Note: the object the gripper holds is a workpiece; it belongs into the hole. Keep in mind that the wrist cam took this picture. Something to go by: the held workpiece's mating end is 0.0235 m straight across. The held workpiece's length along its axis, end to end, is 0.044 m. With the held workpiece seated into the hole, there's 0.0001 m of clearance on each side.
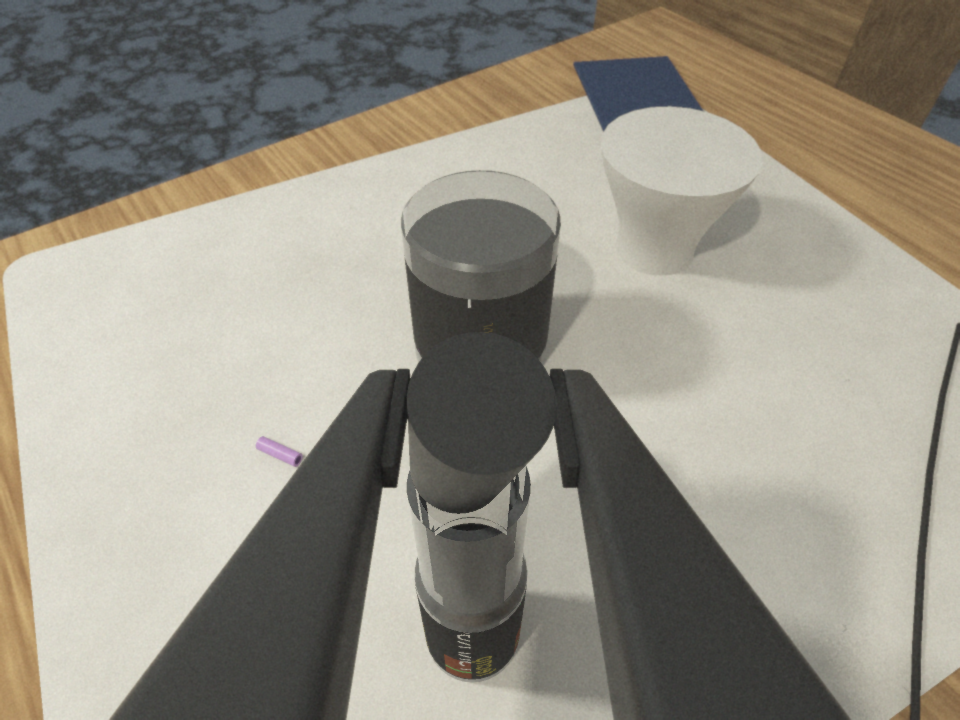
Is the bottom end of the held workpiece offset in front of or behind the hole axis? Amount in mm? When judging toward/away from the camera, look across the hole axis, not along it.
1 mm behind

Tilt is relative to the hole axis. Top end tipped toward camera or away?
toward

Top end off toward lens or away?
toward

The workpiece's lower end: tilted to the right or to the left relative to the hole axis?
Left

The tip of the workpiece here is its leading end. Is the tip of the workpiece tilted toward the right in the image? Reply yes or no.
no
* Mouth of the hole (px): (468, 483)
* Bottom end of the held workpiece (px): (458, 464)
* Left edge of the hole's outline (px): (417, 485)
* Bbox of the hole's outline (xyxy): [418, 440, 519, 530]
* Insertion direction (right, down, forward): [0.00, 0.64, 0.77]
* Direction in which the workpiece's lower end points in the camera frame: [-0.12, 0.38, 0.92]
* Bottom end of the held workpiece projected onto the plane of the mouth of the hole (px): (459, 480)
